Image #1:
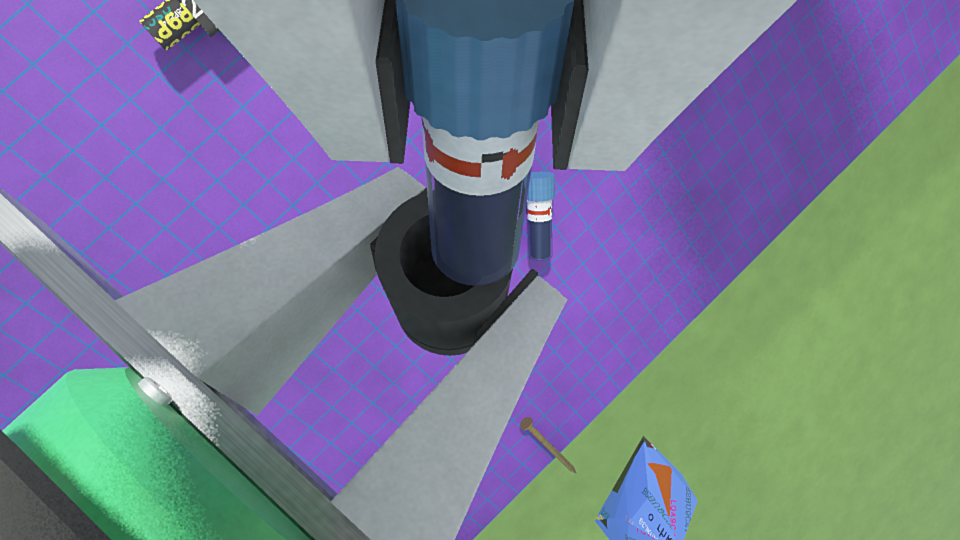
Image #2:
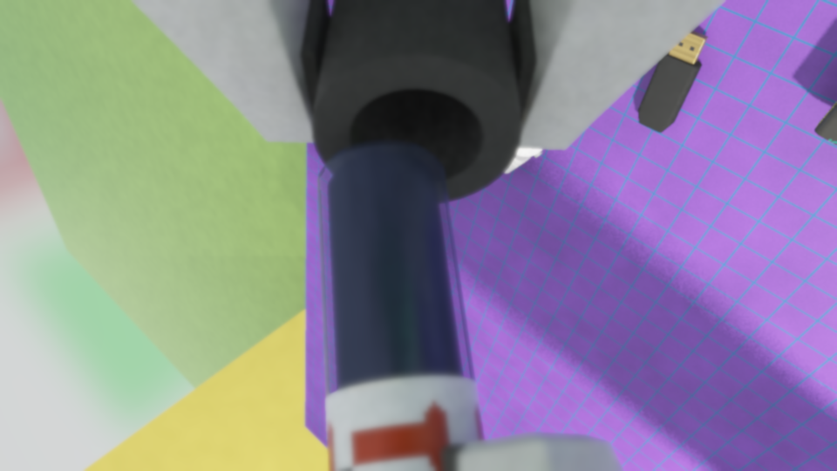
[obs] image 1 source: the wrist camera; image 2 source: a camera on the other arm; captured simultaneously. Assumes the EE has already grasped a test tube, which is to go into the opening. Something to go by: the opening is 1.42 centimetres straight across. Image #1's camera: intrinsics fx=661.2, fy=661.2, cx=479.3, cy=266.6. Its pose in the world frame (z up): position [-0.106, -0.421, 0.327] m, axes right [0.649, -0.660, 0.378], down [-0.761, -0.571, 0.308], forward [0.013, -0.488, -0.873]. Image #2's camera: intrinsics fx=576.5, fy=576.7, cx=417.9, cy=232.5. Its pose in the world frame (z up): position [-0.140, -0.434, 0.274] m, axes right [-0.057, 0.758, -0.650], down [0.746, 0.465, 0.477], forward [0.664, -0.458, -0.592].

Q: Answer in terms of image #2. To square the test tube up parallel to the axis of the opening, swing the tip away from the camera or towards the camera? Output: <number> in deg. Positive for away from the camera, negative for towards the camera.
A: +10
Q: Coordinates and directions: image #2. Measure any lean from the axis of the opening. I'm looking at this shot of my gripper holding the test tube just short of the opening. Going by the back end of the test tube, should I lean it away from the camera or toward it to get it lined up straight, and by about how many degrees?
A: Toward the camera, 10°
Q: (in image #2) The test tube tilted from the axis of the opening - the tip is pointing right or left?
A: left
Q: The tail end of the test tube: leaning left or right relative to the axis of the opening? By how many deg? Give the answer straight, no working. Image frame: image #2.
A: right, 8°
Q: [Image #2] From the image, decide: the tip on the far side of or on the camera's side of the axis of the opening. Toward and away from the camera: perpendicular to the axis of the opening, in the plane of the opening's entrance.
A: far side
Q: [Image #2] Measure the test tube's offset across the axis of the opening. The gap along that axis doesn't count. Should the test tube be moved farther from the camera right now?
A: No
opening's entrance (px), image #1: (444, 253)
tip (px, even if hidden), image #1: (475, 250)
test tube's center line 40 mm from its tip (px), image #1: (482, 45)
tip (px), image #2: (380, 172)
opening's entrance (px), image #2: (416, 140)
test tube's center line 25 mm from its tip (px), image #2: (403, 410)
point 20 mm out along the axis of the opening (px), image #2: (412, 309)
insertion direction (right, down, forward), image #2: [0.02, -0.82, 0.58]
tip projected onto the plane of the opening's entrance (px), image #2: (381, 159)
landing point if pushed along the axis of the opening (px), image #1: (475, 254)
